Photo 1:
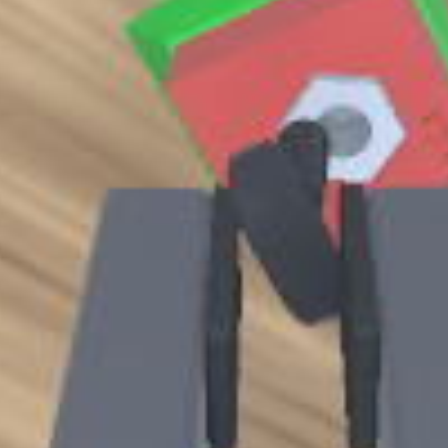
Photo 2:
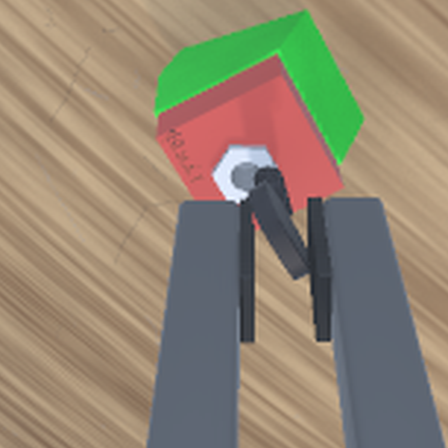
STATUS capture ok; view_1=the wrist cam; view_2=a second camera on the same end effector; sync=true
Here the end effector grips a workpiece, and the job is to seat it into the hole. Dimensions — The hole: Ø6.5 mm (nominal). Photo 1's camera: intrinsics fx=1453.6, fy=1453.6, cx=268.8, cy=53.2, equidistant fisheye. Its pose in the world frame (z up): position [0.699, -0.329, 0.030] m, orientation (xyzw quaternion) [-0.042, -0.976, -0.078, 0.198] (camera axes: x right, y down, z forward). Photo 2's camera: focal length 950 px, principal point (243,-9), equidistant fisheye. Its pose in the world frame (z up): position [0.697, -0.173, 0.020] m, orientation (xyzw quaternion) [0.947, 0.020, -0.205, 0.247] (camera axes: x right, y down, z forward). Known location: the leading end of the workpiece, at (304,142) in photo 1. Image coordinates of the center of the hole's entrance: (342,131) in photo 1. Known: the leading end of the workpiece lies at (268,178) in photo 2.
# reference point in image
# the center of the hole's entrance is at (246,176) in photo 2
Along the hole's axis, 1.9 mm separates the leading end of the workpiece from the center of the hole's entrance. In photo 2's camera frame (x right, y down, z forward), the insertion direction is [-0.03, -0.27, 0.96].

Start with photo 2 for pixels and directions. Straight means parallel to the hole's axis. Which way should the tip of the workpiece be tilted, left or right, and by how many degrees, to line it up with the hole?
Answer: Right, 3 degrees
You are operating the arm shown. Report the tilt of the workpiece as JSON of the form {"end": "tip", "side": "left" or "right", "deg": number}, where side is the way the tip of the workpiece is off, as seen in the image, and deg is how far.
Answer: {"end": "tip", "side": "left", "deg": 3}
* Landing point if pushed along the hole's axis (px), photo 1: (304,135)
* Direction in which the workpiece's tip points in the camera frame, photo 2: [-0.09, -0.28, 0.96]
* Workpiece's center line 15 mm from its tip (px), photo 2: (277,216)
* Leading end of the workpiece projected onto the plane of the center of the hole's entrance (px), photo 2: (267,174)
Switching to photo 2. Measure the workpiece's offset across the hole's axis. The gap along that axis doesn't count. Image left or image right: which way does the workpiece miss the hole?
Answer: Image right
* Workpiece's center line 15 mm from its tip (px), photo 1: (293,207)
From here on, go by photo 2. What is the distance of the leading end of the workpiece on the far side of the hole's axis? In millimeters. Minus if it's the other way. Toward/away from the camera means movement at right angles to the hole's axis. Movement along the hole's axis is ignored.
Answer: 0
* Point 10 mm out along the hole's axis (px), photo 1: (343,173)
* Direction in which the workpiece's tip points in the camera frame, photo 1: [0.09, -0.38, 0.92]
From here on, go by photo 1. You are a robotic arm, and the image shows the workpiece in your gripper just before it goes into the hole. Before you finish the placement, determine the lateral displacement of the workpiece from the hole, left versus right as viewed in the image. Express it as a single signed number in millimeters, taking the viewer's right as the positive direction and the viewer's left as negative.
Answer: -4 mm
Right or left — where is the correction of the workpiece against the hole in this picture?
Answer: Right
